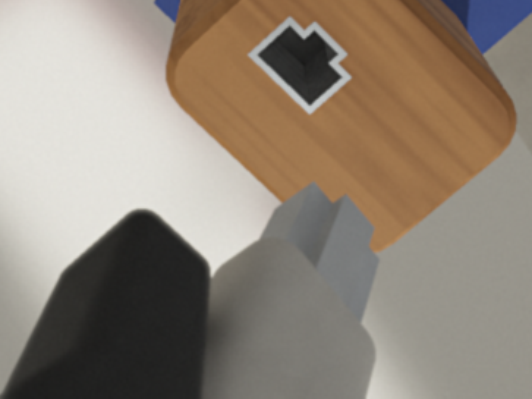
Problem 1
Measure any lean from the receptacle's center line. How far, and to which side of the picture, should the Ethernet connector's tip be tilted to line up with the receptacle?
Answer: 18° to the left

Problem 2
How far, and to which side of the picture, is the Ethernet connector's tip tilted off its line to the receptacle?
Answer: 18° to the right

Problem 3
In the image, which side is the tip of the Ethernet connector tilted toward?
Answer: Right

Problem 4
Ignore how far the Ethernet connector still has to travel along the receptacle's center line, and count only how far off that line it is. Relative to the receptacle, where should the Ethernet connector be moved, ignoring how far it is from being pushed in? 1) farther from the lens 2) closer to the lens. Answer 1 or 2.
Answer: 2

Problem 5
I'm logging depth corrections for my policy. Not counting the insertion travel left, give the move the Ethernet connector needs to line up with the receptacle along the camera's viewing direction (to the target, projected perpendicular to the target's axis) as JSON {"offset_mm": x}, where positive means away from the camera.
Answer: {"offset_mm": -5.0}

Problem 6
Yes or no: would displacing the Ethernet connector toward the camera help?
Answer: Yes

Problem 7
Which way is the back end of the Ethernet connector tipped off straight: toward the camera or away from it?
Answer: The back end is tipped toward the camera.
